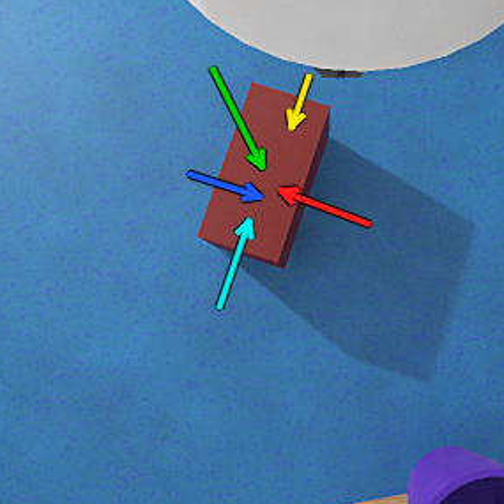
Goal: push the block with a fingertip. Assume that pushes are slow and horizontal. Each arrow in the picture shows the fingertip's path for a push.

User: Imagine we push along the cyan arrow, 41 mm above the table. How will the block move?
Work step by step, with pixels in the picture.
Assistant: The push goes from [219, 307] to [249, 221].
In the picture, it goes mostly up.
The center of mass is at [269, 181]. Projected to the push's height, it's at [265, 173].
The push's line passes through the center of mass.
Pushing up, through the center of mass, slides it with almost no turn.
Answer: It slides along with almost no turn.
